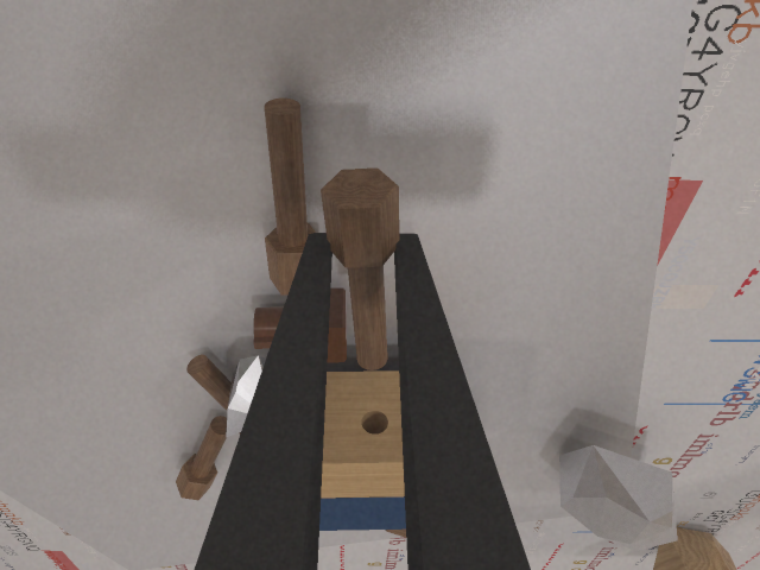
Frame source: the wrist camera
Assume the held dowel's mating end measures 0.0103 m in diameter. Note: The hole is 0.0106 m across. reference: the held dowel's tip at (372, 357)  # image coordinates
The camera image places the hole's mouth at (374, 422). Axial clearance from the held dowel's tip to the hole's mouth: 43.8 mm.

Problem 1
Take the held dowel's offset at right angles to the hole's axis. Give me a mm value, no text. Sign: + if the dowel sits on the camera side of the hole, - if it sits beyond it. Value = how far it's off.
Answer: 2
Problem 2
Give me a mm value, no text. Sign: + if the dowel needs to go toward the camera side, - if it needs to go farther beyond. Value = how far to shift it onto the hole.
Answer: -2
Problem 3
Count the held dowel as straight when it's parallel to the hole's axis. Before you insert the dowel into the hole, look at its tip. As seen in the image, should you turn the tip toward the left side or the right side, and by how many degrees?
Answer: The left side, 3.4 degrees
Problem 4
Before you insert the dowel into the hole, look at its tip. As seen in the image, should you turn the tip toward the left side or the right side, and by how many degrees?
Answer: The left side, 3.4 degrees
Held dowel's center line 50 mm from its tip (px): (363, 243)
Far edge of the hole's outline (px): (375, 410)
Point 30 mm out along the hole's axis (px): (376, 376)
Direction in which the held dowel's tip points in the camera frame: [0.05, 0.72, 0.69]
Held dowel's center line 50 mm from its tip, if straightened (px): (374, 245)
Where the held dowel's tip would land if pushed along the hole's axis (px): (371, 427)
